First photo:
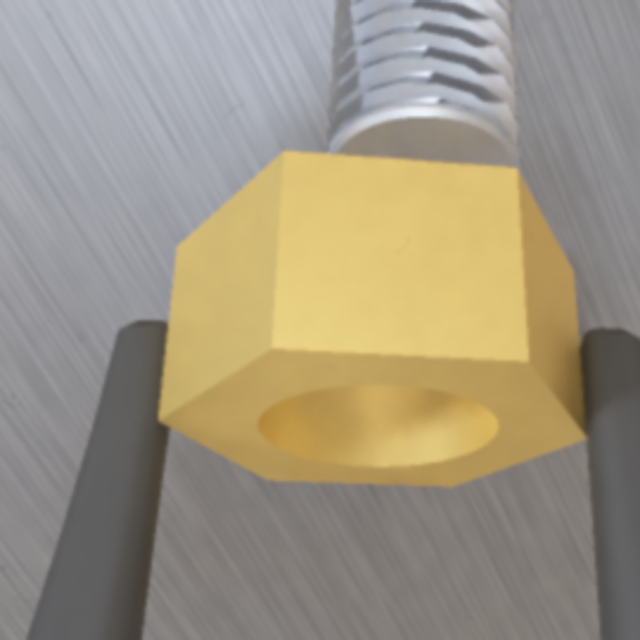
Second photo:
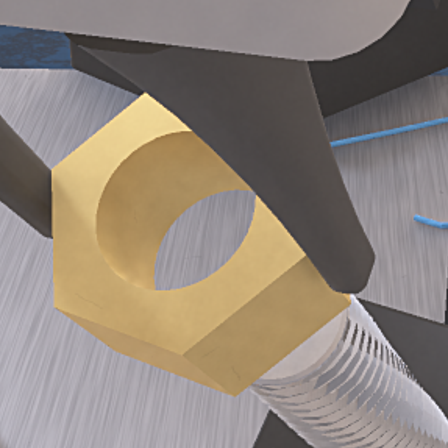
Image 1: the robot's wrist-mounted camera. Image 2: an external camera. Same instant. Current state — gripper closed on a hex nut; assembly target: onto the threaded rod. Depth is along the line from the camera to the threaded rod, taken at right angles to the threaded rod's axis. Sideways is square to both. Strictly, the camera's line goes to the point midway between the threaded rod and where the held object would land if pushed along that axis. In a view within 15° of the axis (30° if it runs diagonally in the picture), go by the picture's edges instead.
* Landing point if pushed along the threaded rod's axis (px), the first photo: (382, 160)
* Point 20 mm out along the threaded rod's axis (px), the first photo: (421, 322)
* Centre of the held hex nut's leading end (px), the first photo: (379, 256)
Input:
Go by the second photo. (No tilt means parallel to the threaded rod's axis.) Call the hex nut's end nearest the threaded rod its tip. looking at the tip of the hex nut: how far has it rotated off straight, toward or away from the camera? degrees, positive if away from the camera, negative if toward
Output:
+2°
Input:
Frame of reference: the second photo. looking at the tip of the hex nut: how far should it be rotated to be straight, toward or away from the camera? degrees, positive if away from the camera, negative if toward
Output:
-2°
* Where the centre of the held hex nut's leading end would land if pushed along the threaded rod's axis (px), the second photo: (257, 296)
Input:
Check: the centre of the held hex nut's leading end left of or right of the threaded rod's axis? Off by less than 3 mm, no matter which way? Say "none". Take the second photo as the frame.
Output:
none
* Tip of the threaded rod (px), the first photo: (423, 174)
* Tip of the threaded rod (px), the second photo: (278, 315)
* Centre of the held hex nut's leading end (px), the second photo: (227, 262)
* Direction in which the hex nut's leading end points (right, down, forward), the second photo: [0.31, 0.31, 0.90]
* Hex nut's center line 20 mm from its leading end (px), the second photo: (175, 210)
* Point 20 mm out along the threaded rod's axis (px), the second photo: (232, 265)
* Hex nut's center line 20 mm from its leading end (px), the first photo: (378, 426)
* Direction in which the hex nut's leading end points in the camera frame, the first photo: [0.00, -0.90, 0.43]
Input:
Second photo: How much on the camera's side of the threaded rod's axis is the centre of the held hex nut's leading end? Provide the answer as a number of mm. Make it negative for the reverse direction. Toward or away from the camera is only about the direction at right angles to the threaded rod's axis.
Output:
-5
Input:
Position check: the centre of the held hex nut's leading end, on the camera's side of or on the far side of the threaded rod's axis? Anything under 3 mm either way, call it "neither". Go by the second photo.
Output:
Far side
